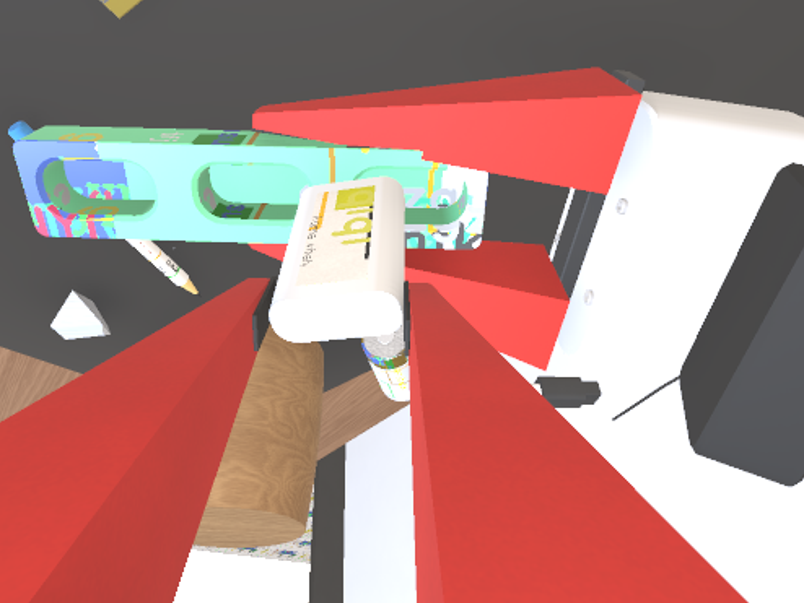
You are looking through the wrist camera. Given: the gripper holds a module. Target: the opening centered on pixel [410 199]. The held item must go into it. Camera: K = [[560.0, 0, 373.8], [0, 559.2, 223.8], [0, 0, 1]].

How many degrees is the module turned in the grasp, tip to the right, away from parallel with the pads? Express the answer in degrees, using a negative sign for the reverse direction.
1
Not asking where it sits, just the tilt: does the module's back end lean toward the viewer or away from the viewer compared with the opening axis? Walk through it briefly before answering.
Tip at (352, 200)
50 mm back along its center line: (336, 316)
If it were straight, that would be at (336, 287)
The difference has a component of 30.0 px away from the viewer
At about 3.48 px/mm, that's 30.0 / 3.48 = 8.6 mm
Its back end leans asin(8.6 / 50) = 10° that way, so its tip points toward the viewer
Answer: away
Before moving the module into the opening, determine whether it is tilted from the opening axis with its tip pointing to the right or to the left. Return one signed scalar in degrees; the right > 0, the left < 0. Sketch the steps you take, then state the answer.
Tip at (352, 200)
50 mm back along its center line: (336, 316)
If it were straight, that would be at (336, 287)
The difference has a component of 0.3 px to the left
At about 4.2 px/mm, that's 0.3 / 4.2 = 0.1 mm
Its back end leans asin(0.1 / 50) = 0° that way
Answer: 0
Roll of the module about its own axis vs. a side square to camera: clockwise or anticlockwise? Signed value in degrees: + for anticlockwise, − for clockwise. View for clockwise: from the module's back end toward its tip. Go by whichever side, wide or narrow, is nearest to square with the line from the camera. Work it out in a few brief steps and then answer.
Across its tip, its midline runs from (302, 206) to (404, 193)
Square to the camera, that would run from (300, 192) to (404, 207)
So it's rolled about 19° anticlockwise
Answer: 19
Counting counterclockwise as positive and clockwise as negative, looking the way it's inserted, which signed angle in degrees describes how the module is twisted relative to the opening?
11°
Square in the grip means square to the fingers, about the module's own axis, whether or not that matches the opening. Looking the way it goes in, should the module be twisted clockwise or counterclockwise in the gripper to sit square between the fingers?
It should be twisted clockwise in the gripper.
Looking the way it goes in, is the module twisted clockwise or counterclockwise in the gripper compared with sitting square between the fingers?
It's twisted counterclockwise in the gripper.
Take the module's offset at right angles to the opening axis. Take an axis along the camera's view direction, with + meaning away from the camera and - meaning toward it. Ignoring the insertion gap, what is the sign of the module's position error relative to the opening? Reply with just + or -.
-
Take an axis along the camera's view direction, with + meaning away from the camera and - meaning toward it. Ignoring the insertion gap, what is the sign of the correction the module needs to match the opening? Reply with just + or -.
+
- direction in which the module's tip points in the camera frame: [0.05, -0.60, 0.80]
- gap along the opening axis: 8.7 mm
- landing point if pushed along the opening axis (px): (354, 189)
